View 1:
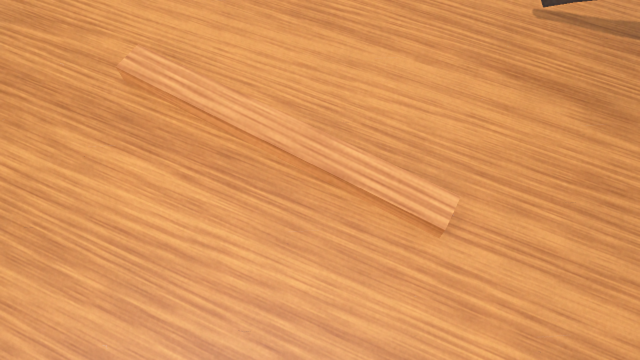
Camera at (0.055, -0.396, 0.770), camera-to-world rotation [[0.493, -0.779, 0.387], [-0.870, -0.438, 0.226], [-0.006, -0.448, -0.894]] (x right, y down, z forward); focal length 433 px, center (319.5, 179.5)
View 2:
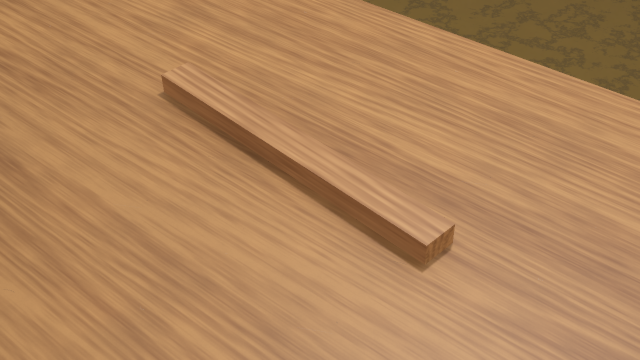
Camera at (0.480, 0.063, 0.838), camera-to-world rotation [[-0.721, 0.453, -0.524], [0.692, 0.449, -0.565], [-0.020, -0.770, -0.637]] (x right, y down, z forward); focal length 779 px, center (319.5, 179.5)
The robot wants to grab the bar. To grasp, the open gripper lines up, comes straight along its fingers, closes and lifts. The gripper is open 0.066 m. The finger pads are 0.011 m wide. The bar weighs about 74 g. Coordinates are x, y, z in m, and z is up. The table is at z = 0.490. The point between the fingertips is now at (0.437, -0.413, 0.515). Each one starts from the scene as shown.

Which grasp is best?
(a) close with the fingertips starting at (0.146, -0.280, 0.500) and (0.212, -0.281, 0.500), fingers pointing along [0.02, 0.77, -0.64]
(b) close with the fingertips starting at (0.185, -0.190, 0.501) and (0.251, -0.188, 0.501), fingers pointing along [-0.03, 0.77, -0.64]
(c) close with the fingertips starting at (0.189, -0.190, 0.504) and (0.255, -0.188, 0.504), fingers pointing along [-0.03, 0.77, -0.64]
(a)
